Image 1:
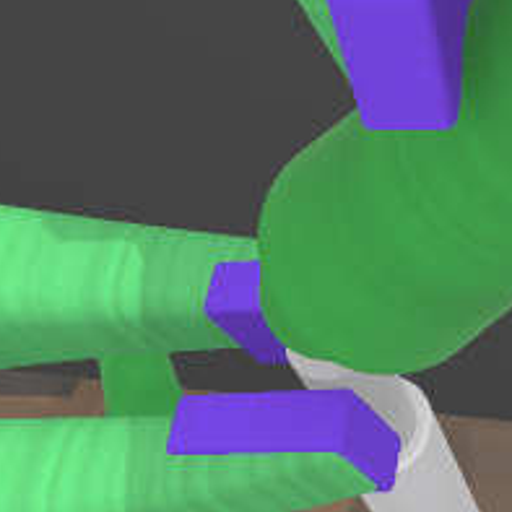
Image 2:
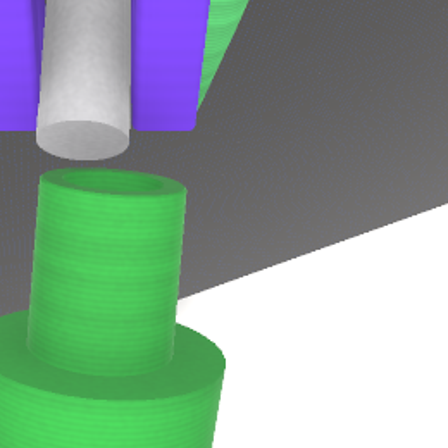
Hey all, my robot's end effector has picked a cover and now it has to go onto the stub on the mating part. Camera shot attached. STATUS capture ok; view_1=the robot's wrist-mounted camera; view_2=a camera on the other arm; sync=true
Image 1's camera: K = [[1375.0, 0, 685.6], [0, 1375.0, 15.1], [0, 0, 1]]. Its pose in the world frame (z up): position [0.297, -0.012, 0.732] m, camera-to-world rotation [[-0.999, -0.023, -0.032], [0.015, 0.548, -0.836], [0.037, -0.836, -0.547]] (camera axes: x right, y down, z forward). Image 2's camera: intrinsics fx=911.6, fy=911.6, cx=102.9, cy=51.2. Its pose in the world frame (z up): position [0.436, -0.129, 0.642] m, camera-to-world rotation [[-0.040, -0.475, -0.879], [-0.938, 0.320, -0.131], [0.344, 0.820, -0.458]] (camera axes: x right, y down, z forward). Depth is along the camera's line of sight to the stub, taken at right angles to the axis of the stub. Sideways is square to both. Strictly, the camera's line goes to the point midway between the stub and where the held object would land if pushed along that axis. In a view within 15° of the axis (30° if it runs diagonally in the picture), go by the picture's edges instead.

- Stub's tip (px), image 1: (329, 337)
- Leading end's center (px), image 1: (325, 293)
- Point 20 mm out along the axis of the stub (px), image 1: (291, 271)
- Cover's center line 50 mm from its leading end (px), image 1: (498, 157)
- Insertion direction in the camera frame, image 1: [0.00, 0.57, 0.82]
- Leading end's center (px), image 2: (113, 180)
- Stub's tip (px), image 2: (82, 141)
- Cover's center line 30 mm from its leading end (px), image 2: (92, 433)
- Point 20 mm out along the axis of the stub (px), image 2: (74, 309)
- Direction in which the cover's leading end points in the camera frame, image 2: [0.08, -1.00, -0.04]
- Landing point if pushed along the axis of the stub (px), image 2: (114, 141)
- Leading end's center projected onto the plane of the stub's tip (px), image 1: (334, 309)
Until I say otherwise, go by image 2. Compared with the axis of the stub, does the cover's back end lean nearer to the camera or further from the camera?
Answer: Further
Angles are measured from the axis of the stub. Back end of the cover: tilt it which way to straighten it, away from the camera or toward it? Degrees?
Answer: Toward the camera, 33°
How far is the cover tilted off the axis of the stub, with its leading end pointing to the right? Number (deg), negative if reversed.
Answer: +2
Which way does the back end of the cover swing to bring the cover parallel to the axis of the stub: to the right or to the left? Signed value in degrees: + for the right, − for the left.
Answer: +2
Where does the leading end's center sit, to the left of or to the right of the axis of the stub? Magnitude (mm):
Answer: Right, 3.8 mm
